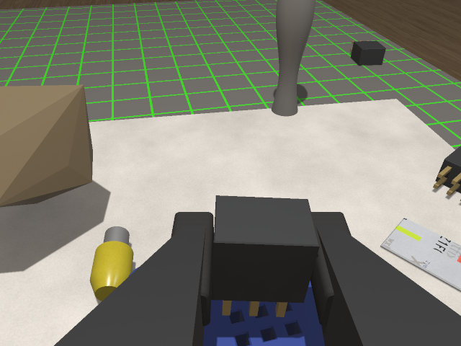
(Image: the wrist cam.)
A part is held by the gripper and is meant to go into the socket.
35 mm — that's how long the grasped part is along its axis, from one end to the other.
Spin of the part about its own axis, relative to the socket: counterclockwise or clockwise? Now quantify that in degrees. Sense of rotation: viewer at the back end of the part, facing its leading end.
Clockwise, 14°
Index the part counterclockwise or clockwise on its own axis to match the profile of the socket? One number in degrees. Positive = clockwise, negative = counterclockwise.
-14
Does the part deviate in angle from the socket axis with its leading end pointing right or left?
Left
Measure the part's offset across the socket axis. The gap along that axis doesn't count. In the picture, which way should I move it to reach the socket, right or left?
right
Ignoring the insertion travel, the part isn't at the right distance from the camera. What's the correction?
Bring it closer to the camera.
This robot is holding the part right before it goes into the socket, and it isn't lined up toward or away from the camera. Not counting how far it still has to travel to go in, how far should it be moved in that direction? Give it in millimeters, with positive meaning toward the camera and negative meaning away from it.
+1.9 mm
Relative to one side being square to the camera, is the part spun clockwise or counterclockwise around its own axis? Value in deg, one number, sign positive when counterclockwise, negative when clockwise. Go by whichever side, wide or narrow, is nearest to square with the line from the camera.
10
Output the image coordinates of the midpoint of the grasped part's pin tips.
(252, 300)
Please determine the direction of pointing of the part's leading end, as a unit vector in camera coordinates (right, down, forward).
[-0.05, 0.80, 0.60]
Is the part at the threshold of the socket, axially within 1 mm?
No
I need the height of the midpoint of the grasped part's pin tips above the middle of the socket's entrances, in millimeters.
7.5 mm
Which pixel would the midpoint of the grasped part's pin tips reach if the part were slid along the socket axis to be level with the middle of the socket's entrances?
(251, 314)
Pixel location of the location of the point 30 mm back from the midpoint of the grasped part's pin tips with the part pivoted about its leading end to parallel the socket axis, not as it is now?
(257, 232)
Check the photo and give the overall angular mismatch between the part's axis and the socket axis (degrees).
2°
